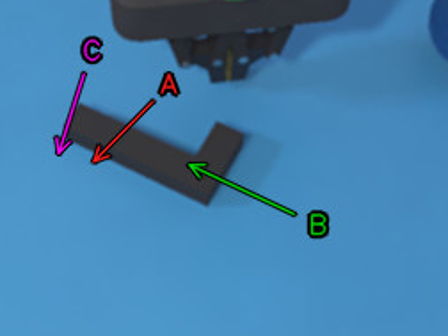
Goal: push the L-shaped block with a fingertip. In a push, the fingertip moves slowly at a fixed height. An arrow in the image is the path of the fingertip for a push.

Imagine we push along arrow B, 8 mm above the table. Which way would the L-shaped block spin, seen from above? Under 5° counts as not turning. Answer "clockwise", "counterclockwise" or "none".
none
